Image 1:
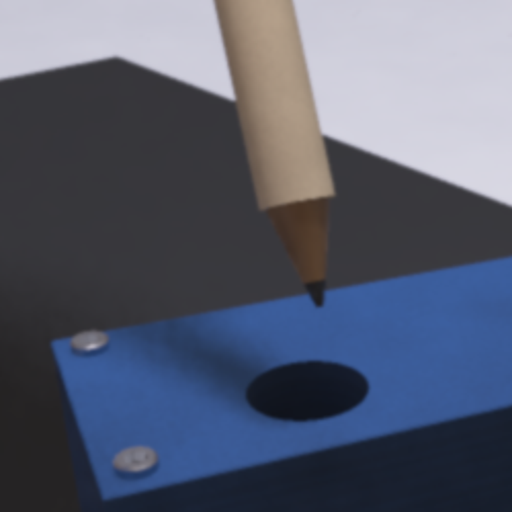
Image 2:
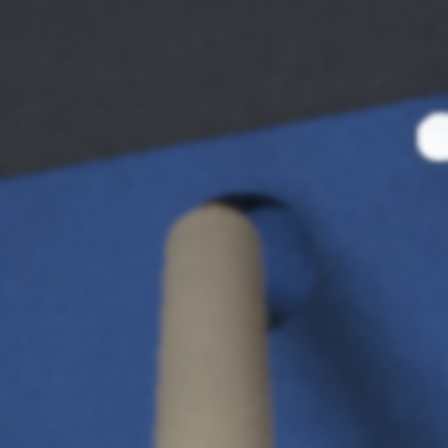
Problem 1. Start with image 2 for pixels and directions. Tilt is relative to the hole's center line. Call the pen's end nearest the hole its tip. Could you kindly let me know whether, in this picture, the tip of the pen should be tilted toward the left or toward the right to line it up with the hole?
The tip should be tilted toward the right.

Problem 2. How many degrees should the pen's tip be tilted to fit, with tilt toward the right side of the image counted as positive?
6°

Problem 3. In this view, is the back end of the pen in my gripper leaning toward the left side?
No

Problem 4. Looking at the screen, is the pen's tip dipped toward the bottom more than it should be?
No

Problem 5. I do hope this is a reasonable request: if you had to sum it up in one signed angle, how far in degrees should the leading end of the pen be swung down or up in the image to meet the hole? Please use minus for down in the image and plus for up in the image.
-25°

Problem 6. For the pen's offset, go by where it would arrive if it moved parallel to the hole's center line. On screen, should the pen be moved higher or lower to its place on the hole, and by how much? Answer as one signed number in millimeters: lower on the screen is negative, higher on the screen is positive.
-7.3 mm

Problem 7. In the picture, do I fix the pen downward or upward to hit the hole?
Fix it downward in the picture.

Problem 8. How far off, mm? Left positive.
1.9 mm

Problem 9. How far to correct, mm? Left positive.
-1.9 mm

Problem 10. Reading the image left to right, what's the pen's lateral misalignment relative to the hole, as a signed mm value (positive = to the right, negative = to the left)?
-1.9 mm
